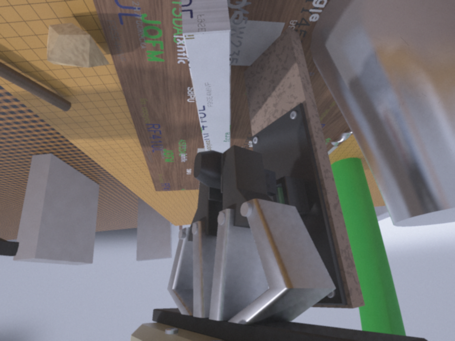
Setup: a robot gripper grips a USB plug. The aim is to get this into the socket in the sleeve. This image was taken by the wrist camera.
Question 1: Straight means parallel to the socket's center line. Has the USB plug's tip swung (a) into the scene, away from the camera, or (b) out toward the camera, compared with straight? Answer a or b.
b
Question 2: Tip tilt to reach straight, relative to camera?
4° away from the camera.
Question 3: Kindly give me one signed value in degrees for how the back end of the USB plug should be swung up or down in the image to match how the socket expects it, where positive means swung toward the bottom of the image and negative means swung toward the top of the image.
+4°
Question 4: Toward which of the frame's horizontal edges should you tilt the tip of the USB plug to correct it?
Toward the top edge
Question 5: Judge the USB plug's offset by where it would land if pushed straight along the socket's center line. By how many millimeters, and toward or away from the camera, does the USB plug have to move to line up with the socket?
2.3 mm toward the camera.
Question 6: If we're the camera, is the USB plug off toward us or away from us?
away from us
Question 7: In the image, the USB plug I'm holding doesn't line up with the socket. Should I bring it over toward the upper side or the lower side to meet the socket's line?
lower
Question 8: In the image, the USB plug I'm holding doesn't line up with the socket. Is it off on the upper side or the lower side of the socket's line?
upper
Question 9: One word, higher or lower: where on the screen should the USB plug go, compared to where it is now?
lower
